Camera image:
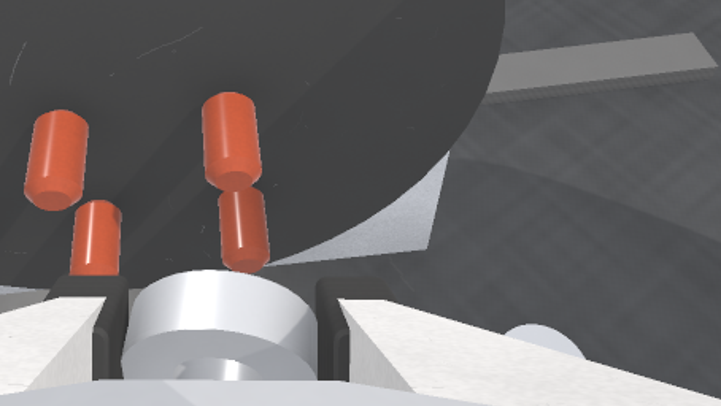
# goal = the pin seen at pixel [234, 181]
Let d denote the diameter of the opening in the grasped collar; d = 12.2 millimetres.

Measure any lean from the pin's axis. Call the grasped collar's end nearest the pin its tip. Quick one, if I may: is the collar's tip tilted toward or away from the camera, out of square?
Away
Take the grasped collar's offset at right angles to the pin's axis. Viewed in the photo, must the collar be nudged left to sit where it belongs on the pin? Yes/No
No
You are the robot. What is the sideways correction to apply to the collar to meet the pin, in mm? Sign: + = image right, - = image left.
+3 mm
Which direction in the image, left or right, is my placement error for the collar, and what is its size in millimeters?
Left, 3 mm
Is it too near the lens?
Yes
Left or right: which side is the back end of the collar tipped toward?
Left
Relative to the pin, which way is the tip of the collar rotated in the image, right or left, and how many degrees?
Right, 9 degrees
